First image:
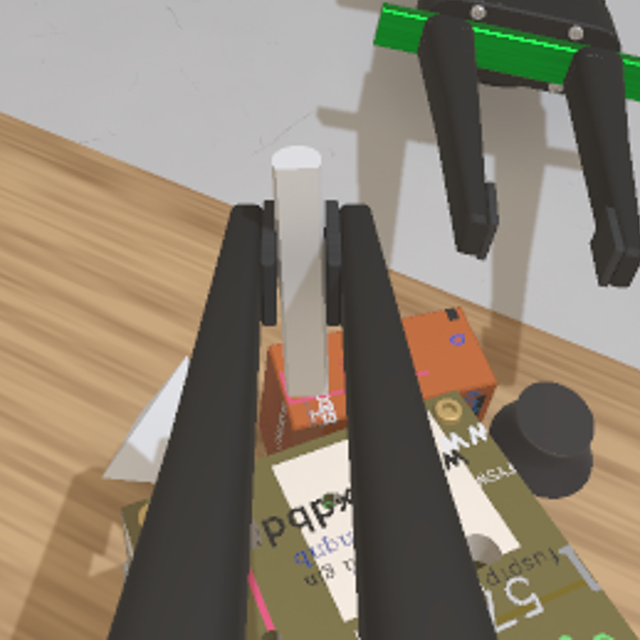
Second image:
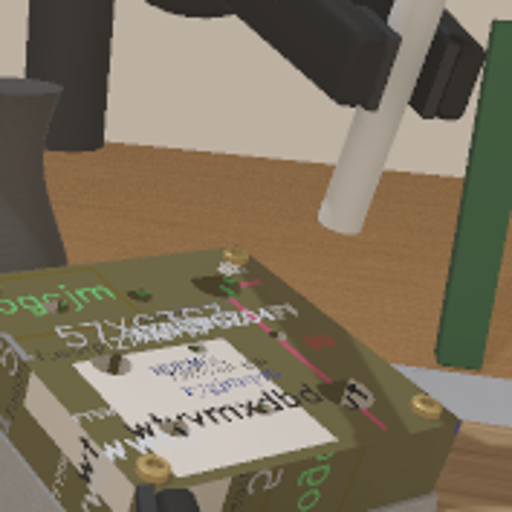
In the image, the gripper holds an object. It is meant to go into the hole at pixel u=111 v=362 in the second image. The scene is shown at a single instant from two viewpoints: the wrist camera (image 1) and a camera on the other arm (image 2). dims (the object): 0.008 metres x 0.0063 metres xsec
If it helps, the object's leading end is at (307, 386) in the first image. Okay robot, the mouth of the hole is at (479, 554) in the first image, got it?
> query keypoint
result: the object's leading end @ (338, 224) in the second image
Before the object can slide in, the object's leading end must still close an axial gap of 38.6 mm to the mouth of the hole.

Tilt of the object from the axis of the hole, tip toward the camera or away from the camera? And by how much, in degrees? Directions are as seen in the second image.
toward, 2°
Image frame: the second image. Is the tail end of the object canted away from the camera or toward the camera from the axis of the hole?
away
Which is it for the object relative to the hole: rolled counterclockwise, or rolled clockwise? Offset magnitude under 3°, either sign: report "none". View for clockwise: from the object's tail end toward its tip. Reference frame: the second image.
clockwise
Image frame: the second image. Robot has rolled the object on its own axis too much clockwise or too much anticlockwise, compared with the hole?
clockwise
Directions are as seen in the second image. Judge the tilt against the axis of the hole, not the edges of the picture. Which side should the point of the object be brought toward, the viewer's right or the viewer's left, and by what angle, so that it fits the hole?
The viewer's right, 2°
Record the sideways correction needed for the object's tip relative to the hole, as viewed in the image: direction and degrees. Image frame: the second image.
Right, 2°
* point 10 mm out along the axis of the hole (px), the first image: (484, 520)
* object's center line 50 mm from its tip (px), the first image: (296, 164)
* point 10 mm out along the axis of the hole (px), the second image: (121, 320)
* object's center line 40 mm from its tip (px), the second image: (415, 13)
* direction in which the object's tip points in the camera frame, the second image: [-0.21, 0.86, 0.46]
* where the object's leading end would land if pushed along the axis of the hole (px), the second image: (280, 395)
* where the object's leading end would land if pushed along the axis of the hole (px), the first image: (306, 523)
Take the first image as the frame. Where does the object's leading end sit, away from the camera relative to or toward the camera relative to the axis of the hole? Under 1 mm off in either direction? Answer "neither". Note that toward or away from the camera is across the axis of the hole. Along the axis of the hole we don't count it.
away
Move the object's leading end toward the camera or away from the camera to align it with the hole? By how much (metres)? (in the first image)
toward, 0.001 m
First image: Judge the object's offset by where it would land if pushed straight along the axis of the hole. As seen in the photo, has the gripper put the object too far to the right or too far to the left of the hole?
It has put it too far to the left.
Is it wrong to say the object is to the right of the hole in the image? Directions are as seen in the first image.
Yes
